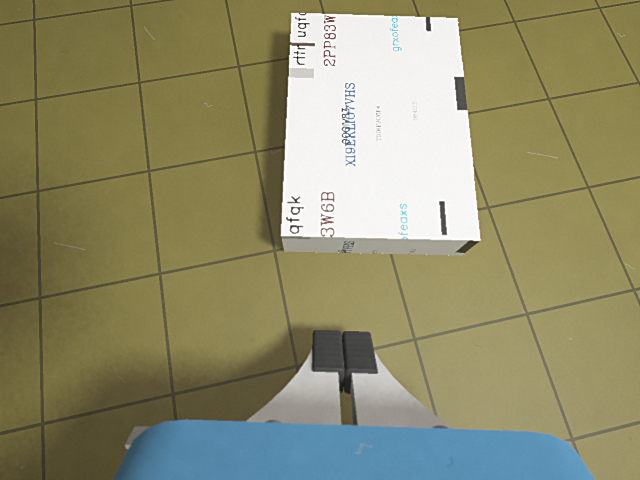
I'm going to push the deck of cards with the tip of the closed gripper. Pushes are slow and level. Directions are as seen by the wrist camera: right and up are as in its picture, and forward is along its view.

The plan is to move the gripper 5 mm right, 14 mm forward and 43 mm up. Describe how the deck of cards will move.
It slides along with almost no turn.

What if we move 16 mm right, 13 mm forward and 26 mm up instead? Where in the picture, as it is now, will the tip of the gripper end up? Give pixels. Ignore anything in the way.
[382, 262]

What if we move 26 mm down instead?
[341, 418]

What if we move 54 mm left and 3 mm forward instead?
[180, 339]
